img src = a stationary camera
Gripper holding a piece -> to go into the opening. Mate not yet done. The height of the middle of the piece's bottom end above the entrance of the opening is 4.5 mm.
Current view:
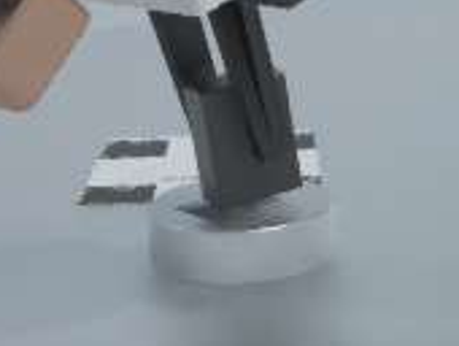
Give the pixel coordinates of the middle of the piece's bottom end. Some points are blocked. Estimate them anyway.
(252, 193)
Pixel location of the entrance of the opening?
(234, 202)
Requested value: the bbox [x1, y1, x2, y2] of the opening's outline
[179, 186, 287, 219]
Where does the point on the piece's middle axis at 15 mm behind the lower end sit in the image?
(246, 154)
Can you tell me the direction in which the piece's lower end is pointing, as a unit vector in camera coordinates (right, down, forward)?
[0.15, 0.95, 0.28]
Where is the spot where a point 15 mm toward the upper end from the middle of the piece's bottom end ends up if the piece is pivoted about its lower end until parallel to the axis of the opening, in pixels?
(250, 152)
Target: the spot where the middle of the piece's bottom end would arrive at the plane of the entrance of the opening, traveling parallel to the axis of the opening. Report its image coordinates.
(253, 205)
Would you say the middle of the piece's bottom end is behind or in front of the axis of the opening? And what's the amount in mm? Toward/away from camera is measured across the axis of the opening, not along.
Can't tell exactly from this view: probably between 8.0 mm in front and 7.0 mm behind. I'd look again from closer, or from another side.
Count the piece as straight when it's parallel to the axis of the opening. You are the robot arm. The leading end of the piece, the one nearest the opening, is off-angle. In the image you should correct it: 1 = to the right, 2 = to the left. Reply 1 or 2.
2
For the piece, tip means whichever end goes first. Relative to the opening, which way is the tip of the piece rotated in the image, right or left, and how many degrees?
Right, 6 degrees
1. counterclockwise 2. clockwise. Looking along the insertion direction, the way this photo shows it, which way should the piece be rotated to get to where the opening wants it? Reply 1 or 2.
1
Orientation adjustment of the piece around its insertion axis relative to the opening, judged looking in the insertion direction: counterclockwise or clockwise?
counterclockwise
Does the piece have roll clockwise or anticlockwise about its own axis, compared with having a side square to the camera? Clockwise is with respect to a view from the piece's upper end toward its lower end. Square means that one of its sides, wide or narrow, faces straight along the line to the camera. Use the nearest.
anticlockwise
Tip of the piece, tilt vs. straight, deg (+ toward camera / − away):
-4°
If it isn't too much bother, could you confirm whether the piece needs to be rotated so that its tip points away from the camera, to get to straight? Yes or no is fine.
No
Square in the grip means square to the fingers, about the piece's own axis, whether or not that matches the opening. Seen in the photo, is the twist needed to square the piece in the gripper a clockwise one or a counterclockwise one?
It's a counterclockwise twist.
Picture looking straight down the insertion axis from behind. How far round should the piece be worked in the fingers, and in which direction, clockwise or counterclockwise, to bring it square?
21° counterclockwise
